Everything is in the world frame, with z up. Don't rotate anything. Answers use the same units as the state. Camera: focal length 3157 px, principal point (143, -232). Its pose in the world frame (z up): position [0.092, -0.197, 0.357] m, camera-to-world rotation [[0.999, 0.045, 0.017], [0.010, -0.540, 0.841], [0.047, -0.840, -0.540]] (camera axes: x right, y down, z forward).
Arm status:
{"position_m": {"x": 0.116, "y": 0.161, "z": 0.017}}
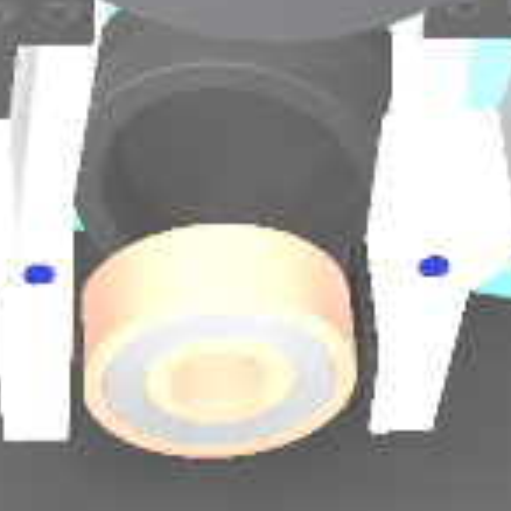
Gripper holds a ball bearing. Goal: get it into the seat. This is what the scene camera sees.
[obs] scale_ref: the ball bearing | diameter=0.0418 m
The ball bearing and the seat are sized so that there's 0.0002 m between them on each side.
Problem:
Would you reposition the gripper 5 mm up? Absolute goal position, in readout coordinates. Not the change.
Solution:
{"x": 0.116, "y": 0.161, "z": 0.022}
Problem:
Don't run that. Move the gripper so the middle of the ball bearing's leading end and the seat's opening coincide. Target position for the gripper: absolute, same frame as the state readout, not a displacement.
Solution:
{"x": 0.119, "y": 0.178, "z": 0.025}
